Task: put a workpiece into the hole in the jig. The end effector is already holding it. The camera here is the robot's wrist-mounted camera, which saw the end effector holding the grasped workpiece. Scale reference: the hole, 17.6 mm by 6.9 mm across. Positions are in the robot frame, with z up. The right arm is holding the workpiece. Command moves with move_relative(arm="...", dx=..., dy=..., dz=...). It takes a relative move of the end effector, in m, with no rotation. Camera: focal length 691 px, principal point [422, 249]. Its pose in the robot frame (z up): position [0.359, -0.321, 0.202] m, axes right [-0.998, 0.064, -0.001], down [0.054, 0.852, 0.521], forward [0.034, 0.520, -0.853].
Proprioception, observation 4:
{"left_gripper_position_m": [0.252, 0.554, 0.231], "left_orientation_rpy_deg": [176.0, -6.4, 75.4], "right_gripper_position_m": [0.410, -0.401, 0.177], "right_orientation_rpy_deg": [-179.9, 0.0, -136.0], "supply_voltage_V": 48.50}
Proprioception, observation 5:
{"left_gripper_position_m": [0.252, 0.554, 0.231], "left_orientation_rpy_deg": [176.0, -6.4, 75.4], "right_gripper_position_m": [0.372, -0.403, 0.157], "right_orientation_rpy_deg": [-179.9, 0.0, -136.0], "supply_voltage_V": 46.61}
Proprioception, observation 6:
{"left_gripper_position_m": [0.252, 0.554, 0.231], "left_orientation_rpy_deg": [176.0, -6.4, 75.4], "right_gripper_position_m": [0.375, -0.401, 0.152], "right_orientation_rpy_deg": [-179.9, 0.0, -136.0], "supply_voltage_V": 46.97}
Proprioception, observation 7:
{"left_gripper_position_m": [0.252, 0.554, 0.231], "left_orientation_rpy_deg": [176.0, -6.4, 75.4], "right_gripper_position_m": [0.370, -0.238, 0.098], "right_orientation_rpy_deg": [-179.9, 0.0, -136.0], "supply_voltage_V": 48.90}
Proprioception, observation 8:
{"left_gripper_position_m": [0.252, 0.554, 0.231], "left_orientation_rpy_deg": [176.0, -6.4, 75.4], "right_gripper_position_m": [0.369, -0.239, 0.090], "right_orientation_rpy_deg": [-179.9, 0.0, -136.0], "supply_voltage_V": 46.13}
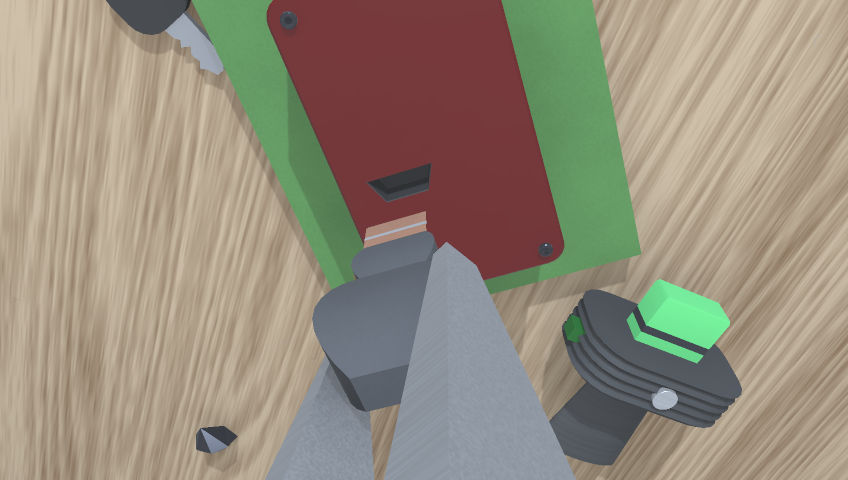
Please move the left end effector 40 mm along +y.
move_relative(arm="left", dx=0.000, dy=0.040, dz=0.000)
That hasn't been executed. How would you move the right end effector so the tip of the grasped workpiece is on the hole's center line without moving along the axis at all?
move_relative(arm="right", dx=0.000, dy=0.000, dz=0.000)
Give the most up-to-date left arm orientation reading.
[176.0, -6.4, 75.4]
